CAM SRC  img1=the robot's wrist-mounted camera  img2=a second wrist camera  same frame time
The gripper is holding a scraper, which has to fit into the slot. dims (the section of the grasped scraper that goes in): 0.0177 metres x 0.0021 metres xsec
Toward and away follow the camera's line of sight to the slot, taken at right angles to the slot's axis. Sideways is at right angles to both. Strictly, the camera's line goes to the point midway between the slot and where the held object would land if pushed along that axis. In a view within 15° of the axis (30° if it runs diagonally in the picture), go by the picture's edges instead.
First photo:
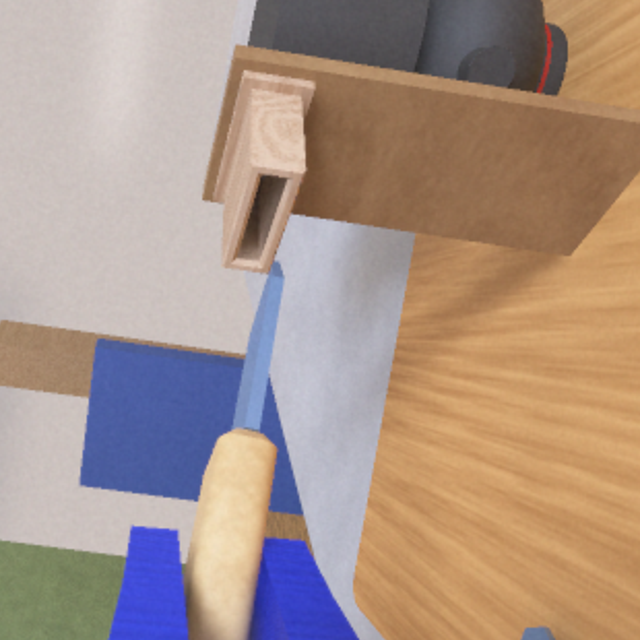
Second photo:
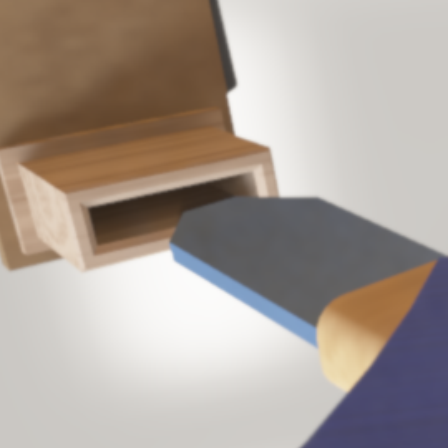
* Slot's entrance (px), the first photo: [260, 223]
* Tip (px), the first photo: [272, 272]
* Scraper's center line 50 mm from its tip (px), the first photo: [225, 537]
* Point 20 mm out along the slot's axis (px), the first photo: [260, 302]
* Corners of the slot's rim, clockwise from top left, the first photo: [261, 177], [287, 181], [259, 264], [236, 261]
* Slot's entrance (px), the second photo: [180, 208]
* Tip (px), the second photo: [211, 208]
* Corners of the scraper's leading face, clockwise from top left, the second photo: [183, 212], [236, 196], [238, 205], [185, 221]
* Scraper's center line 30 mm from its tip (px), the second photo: [363, 288]
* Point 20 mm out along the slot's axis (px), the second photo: [239, 240]
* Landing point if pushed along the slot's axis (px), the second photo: [176, 191]
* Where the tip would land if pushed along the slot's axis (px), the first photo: [271, 225]
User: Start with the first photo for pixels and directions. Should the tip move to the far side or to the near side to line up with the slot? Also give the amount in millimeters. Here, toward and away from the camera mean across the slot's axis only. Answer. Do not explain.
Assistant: Near side, 0.6 mm
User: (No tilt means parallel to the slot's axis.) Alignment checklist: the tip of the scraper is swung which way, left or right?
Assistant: right
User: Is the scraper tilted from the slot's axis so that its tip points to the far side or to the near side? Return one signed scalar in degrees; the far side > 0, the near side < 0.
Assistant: -6
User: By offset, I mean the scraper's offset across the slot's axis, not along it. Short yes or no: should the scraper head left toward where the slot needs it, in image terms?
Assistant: Yes
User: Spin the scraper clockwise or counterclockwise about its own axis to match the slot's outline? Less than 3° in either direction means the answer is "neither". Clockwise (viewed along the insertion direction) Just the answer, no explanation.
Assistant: neither
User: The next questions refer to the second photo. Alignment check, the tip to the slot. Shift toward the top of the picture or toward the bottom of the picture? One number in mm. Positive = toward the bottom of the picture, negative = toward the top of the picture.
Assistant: +1.6
